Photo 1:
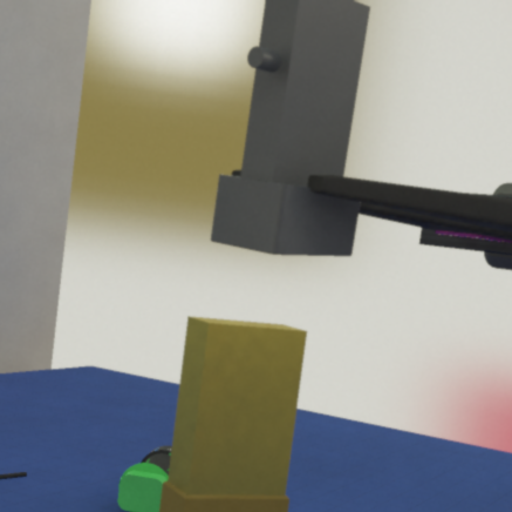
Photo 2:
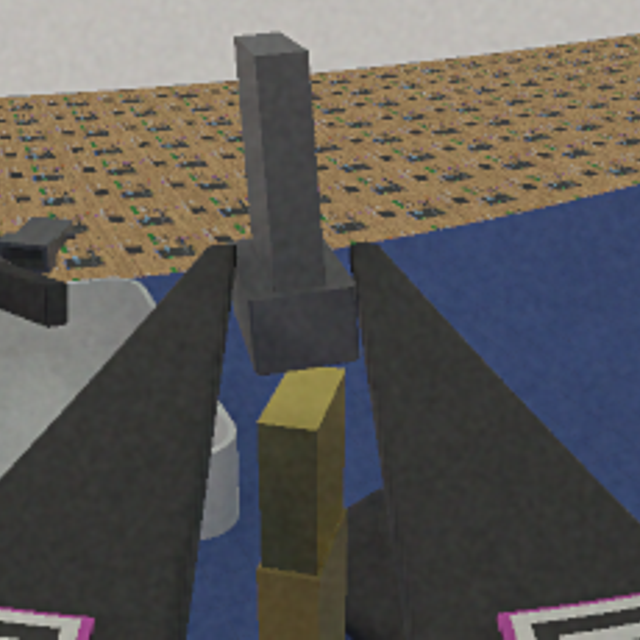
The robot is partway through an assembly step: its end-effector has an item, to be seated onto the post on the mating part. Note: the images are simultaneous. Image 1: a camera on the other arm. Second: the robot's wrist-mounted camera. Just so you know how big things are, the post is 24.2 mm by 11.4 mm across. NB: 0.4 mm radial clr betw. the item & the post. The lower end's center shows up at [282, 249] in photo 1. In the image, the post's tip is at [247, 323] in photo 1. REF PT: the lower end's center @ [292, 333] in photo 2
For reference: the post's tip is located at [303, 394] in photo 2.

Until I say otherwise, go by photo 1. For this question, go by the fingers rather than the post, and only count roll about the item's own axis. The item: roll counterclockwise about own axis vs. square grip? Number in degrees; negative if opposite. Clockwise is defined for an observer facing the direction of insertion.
11
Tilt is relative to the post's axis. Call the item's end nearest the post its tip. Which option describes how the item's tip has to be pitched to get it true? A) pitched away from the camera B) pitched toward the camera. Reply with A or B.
B
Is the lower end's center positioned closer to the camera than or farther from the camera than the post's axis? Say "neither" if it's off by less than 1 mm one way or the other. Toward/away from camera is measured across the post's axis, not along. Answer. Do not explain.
Farther
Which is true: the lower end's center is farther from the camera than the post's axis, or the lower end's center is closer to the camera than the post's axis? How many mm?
Farther, 2.6 mm
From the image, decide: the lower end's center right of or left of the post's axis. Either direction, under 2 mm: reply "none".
Right
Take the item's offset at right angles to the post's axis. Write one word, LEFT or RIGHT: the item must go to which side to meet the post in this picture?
LEFT
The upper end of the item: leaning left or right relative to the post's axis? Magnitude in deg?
Right, 1 degree
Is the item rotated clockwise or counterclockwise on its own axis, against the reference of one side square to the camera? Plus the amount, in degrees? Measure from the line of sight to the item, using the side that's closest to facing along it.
Clockwise, 35 degrees
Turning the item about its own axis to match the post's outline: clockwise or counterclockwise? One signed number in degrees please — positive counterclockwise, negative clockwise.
-26
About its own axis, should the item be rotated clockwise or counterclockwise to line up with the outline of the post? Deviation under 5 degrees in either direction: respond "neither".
Clockwise
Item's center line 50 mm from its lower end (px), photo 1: [317, 16]
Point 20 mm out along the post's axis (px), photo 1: [259, 233]
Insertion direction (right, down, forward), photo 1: [-0.13, 0.99, 0.11]
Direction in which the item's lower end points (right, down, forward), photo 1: [-0.14, 0.97, 0.18]
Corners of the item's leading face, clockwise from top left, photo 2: [232, 308], [322, 295], [362, 361], [256, 377]
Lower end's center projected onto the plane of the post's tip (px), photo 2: [293, 410]
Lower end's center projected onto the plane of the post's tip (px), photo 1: [272, 325]
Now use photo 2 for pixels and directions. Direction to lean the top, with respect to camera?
Toward the camera.
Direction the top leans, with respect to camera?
Away from the camera.
